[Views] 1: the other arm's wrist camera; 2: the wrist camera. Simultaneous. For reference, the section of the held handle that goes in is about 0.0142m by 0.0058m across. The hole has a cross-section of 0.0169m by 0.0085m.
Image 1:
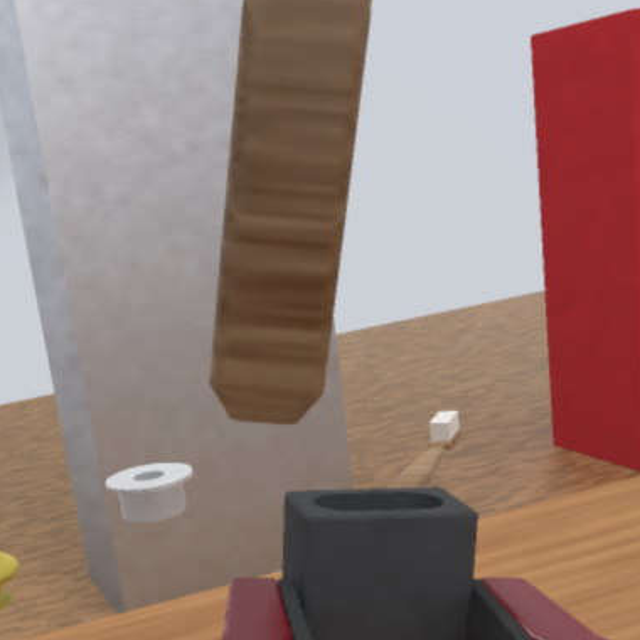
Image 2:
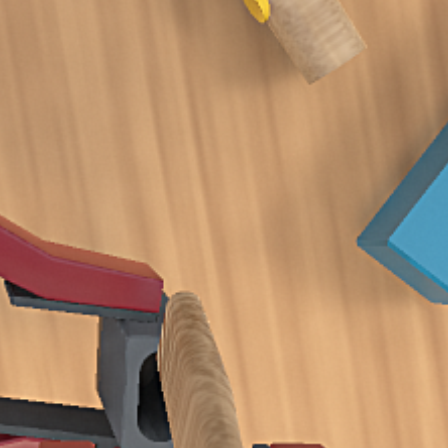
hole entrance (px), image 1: (378, 501)
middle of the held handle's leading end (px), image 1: (262, 419)
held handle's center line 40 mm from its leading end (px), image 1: (300, 72)
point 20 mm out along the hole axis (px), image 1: (386, 344)
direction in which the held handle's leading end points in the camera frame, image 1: [-0.08, 0.94, 0.34]
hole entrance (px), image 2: (162, 396)
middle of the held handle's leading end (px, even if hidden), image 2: (177, 325)
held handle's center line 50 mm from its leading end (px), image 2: (206, 433)
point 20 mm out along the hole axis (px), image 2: (181, 430)
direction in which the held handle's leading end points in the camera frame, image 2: [0.09, -0.30, 0.95]
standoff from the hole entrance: 11 mm
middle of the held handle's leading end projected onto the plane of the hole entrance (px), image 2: (167, 312)
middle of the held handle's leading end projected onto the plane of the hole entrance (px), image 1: (261, 504)
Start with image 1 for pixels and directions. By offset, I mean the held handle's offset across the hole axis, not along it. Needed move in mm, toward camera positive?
-4 mm
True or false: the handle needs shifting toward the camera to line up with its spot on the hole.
False
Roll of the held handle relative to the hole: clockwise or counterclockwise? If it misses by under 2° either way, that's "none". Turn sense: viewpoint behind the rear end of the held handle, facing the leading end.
clockwise
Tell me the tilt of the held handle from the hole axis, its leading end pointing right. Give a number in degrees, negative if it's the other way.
-5
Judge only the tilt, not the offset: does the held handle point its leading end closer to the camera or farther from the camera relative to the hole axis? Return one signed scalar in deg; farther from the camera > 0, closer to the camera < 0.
4
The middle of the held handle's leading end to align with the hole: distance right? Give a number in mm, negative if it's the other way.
15
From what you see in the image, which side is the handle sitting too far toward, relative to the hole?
The left
